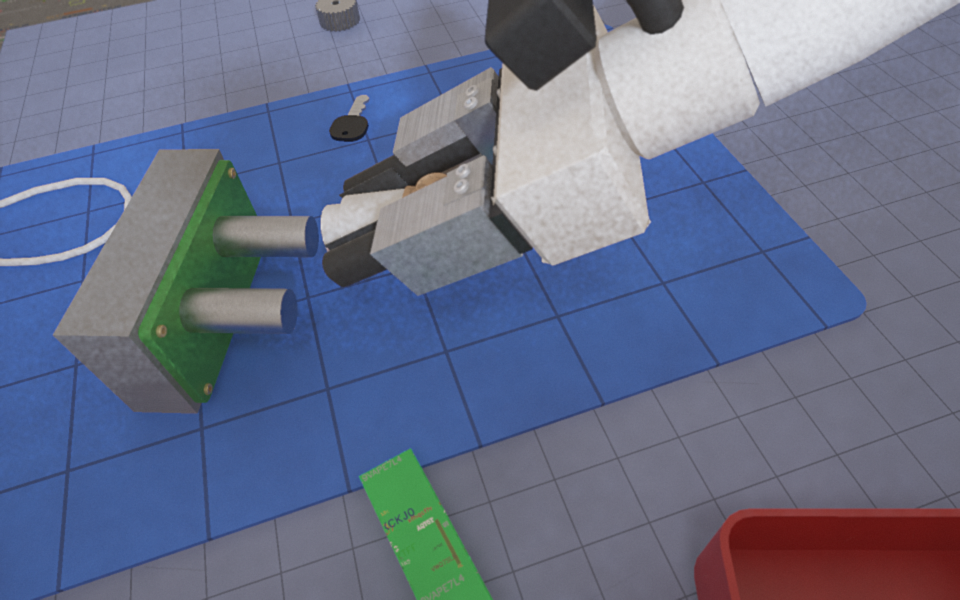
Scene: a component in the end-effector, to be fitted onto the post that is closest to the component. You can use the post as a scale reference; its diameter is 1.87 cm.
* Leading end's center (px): (331, 231)
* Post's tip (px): (311, 236)
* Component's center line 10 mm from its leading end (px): (352, 229)
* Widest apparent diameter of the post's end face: 41 px
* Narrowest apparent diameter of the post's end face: 14 px
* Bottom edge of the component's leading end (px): (334, 257)
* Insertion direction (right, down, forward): [-1.00, -0.01, 0.08]
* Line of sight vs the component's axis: 69°
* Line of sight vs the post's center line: 70°
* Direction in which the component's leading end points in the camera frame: [-0.98, 0.09, 0.15]
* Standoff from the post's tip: 9.9 mm
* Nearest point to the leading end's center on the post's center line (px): (333, 236)
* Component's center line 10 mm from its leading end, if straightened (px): (353, 231)
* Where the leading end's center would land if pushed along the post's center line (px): (309, 231)
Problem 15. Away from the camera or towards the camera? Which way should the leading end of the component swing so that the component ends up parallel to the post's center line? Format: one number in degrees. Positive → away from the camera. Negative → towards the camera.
-3
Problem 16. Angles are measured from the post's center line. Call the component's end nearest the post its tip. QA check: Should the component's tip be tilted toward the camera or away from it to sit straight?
The tip should be tilted 3° toward the camera.
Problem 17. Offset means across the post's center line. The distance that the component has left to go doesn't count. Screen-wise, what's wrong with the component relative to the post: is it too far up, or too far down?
It's too far up on the screen.
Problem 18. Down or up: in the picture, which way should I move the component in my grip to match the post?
down
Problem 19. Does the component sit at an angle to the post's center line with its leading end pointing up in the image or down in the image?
Down
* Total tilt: 7°
